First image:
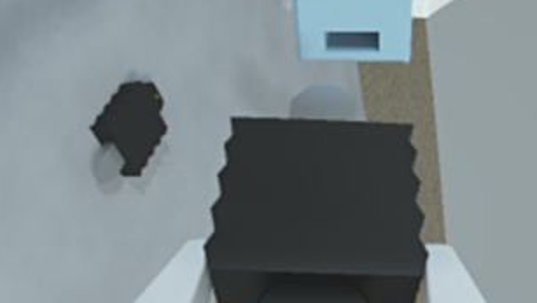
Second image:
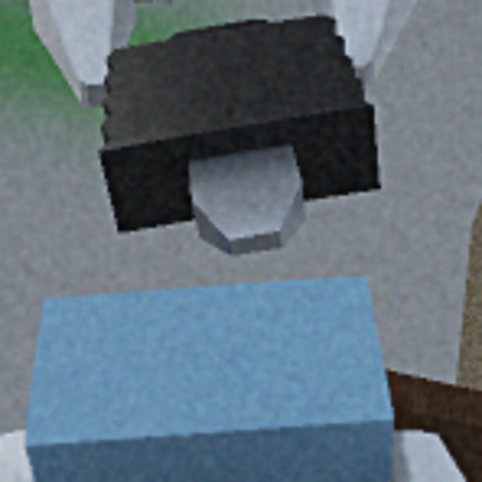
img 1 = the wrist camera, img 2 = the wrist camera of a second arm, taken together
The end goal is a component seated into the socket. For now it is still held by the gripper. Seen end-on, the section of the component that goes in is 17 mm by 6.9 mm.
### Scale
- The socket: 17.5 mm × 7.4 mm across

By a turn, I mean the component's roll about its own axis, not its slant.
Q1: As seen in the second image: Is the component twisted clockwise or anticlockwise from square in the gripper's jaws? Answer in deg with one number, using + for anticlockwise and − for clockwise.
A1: 5
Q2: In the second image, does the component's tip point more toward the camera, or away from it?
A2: Toward
